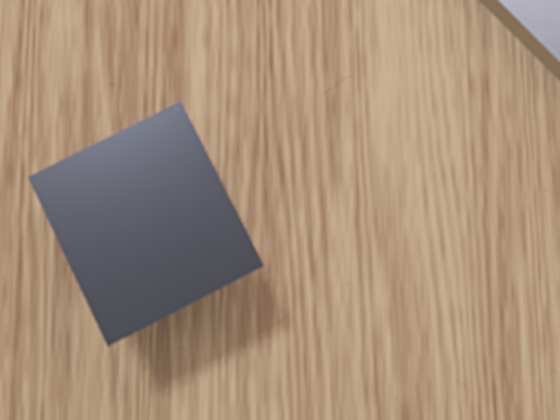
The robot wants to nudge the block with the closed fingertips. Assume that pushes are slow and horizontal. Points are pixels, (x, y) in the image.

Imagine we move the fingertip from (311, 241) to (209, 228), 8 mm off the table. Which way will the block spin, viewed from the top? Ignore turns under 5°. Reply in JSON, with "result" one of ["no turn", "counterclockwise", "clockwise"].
{"result": "clockwise"}
